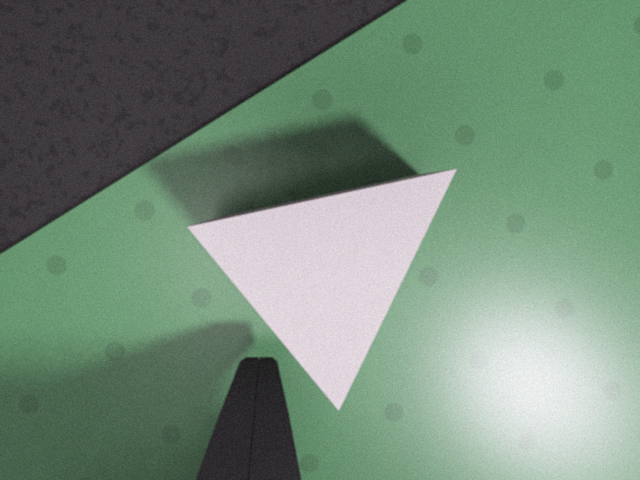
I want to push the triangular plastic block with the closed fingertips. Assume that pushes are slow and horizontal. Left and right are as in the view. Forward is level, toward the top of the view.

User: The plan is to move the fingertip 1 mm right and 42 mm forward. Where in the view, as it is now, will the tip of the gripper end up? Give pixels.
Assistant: (261, 190)

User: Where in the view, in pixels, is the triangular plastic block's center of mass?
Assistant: (324, 259)

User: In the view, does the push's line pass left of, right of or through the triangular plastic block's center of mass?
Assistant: Left of it

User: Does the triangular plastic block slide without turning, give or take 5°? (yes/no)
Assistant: no

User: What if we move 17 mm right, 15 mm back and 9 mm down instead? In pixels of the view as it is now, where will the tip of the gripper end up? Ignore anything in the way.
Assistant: (327, 403)

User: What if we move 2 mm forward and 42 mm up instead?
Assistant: (240, 430)
